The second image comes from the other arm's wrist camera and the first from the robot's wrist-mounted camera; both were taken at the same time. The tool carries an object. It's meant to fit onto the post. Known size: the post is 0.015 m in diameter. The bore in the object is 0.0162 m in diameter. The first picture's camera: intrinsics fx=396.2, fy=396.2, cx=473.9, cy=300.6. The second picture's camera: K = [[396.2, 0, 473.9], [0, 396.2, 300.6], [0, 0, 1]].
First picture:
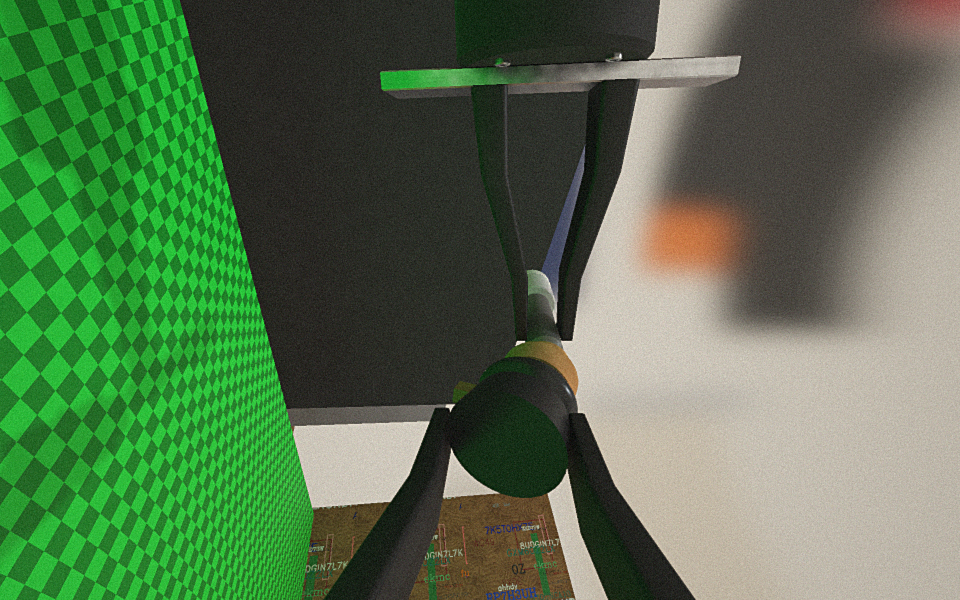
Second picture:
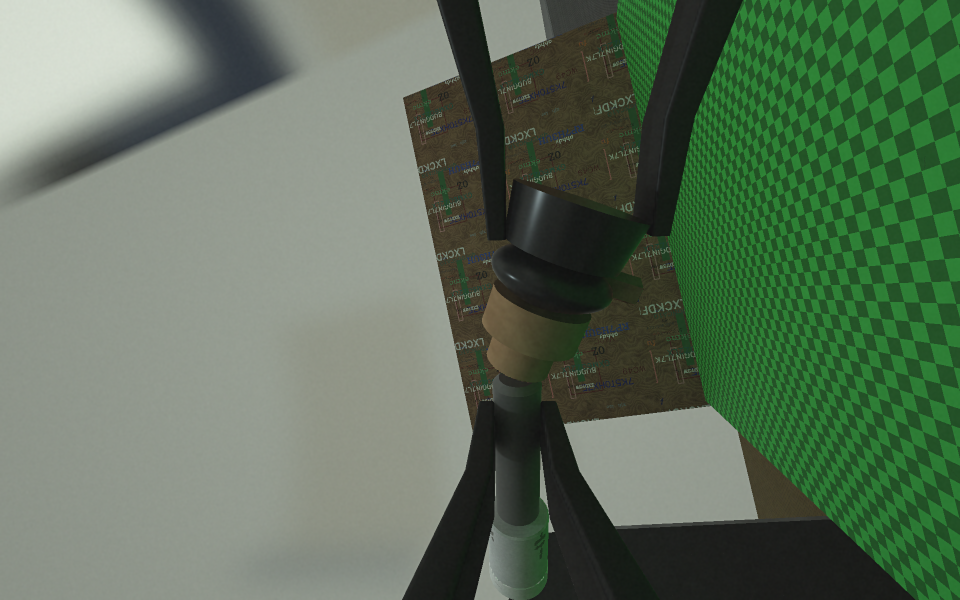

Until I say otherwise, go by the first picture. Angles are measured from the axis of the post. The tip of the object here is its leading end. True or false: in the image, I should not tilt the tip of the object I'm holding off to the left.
False
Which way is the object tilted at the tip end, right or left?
Right
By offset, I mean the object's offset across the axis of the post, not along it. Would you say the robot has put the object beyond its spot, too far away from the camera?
Yes
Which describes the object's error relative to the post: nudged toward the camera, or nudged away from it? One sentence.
It's nudged away from the camera.
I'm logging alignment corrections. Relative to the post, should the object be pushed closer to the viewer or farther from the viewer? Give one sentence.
It should be pushed closer to the viewer.
